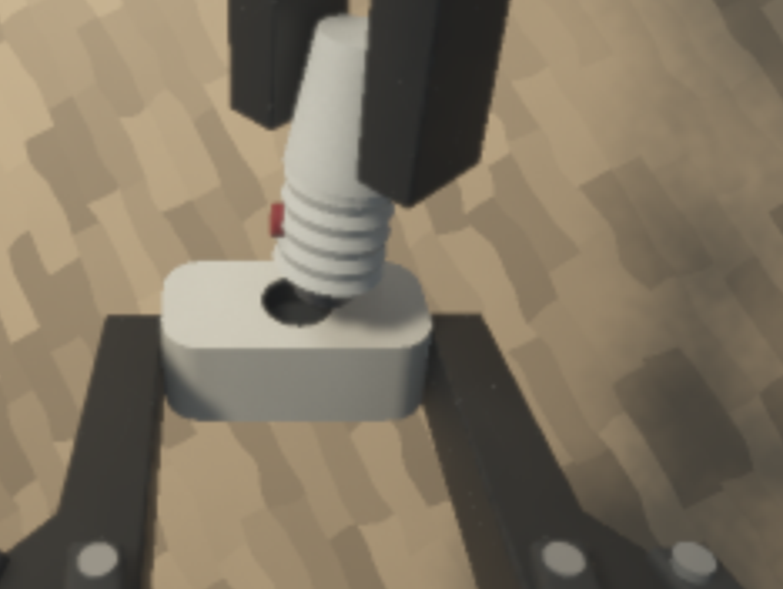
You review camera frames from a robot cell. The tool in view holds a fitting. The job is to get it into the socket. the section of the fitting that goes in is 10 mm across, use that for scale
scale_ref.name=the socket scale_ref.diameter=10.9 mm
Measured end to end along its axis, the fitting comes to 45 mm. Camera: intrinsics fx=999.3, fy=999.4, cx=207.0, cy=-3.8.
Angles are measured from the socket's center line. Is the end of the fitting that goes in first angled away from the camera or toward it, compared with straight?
toward

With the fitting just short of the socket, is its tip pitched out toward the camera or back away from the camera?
Out toward the camera

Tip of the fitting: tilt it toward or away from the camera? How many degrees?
Away, 7.1°

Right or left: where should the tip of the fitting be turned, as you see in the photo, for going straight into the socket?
right

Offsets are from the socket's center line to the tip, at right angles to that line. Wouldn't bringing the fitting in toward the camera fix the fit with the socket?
No

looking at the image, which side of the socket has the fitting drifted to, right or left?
right

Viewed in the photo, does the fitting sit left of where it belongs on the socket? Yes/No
No
